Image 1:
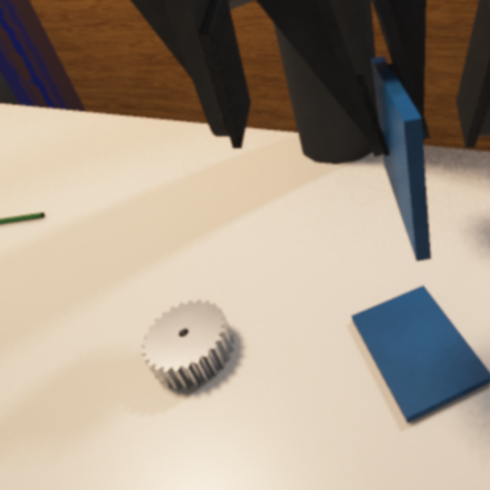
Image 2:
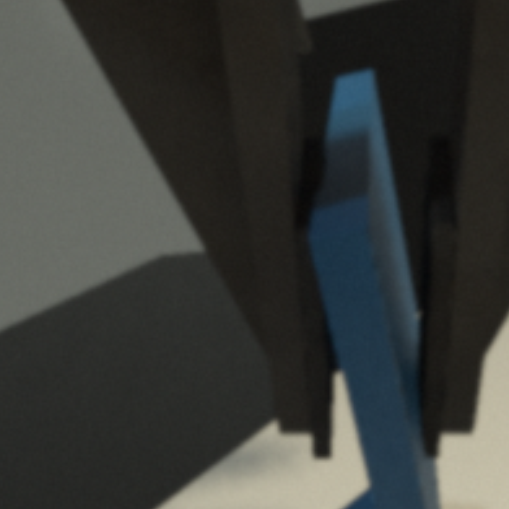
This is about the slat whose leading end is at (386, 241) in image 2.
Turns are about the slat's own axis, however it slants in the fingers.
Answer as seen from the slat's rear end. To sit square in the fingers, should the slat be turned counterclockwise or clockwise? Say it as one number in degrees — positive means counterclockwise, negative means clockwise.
-11.3
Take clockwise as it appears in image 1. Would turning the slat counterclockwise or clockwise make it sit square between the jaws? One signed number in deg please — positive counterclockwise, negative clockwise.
+11.3
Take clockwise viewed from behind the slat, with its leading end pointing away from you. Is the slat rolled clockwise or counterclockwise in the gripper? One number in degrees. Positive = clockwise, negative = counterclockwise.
-11.3
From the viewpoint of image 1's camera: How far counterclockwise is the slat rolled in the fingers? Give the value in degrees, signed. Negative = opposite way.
-11.3
